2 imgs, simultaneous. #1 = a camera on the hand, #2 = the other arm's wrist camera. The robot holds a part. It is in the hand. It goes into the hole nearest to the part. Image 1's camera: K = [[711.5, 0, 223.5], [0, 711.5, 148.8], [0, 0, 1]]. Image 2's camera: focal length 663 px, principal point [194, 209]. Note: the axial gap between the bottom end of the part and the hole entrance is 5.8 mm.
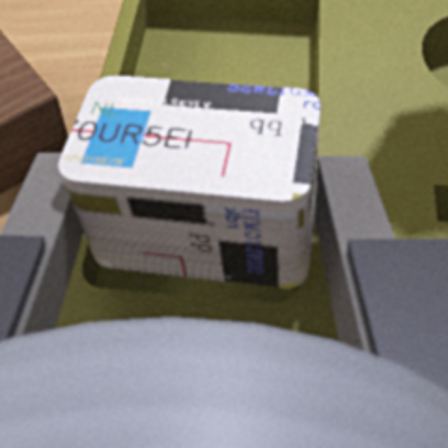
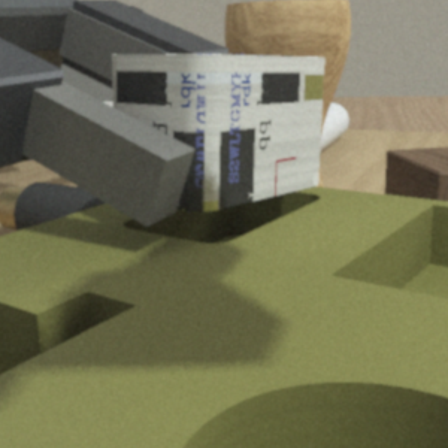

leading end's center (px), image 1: [206, 223]
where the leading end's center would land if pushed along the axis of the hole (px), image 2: [222, 212]
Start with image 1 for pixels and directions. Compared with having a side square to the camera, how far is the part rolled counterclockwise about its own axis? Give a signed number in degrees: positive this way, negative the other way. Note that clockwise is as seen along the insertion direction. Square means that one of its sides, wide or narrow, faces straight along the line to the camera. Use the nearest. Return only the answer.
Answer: -19
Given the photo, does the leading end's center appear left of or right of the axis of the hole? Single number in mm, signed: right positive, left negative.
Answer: +3.0
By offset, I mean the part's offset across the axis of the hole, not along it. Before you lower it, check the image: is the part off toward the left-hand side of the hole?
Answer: No
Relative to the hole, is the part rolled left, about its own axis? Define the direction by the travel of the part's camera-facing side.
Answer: yes
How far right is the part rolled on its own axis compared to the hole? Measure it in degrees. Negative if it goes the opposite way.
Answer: -5
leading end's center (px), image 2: [221, 189]
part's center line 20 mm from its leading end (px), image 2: [223, 104]
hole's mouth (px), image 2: [227, 209]
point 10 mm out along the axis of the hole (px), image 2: [226, 169]
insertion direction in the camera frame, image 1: [0.01, 0.64, 0.77]
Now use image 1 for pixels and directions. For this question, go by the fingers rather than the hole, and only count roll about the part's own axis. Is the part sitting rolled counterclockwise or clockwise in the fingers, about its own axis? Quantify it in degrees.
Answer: 10° clockwise
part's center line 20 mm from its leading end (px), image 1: [197, 168]
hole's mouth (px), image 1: [194, 238]
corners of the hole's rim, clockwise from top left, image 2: [113, 225], [232, 183], [327, 195], [220, 246]
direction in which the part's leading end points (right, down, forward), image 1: [0.08, 0.65, 0.76]
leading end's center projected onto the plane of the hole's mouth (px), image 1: [207, 237]
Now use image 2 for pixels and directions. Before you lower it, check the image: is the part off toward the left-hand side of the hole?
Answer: Yes
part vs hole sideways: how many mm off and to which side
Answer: 1.3 mm, left
